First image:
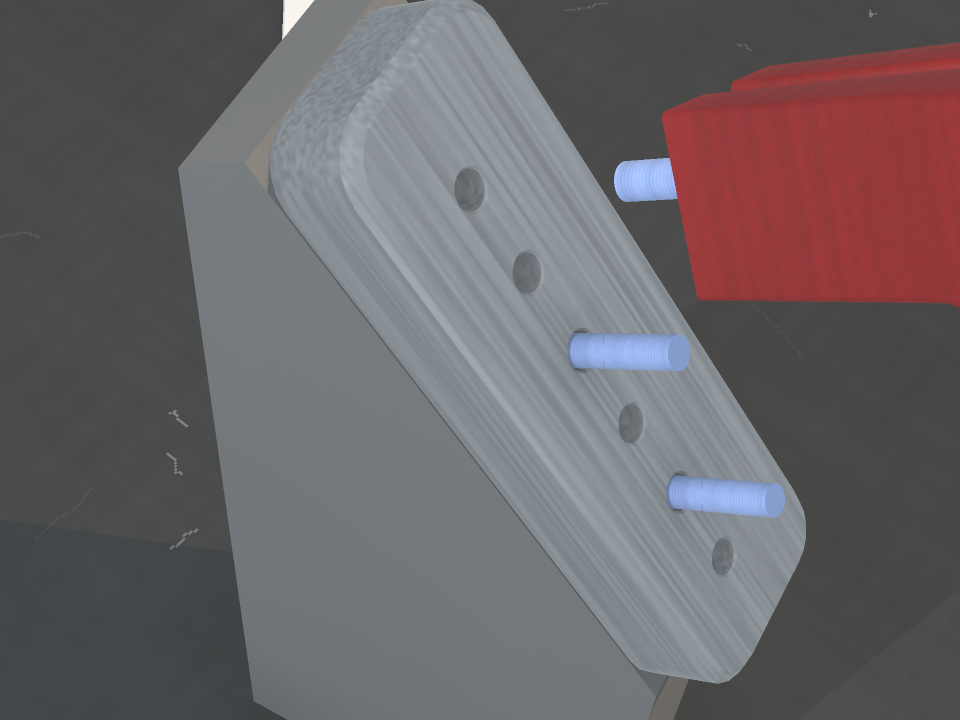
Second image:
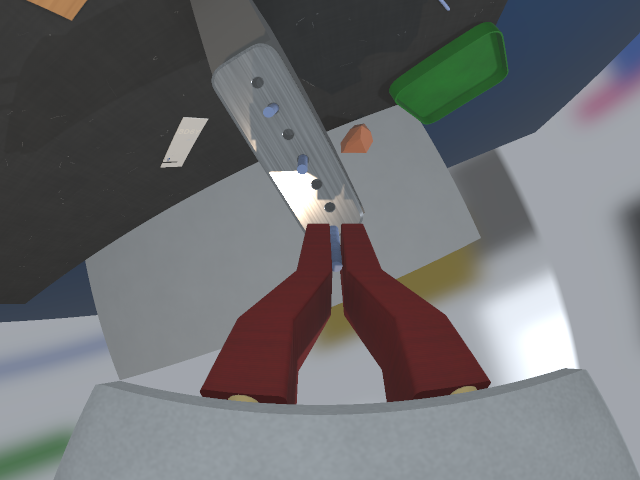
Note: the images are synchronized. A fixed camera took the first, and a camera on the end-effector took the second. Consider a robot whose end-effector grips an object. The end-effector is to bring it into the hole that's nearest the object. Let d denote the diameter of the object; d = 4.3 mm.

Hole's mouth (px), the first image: [471, 189]
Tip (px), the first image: [626, 181]
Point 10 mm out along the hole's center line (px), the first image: [536, 185]
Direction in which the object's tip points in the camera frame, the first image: [-0.74, -0.01, 0.67]
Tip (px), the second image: [333, 229]
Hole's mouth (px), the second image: [329, 207]
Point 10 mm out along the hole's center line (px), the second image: [331, 216]
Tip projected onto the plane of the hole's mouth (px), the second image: [329, 207]
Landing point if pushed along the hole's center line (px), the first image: [471, 190]

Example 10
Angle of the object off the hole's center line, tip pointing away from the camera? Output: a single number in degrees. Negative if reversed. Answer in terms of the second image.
0

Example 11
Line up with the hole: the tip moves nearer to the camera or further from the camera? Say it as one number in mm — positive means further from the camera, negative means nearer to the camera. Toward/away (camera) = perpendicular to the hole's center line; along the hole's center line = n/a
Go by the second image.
0.1

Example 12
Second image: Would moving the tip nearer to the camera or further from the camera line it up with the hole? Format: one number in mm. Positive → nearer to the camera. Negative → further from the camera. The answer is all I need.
-0.1

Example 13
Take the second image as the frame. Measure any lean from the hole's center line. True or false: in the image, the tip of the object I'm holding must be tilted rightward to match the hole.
False

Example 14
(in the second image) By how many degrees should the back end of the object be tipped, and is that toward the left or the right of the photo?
2°, toward the right.
